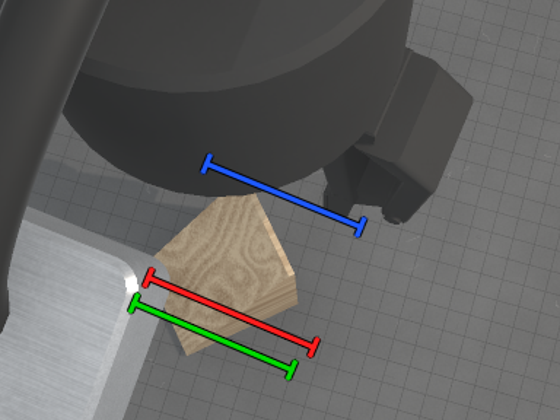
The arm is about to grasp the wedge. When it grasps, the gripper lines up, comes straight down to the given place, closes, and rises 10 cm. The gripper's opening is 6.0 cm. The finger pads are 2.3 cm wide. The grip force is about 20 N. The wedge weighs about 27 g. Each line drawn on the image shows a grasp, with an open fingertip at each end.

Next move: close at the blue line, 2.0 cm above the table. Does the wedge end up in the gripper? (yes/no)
no
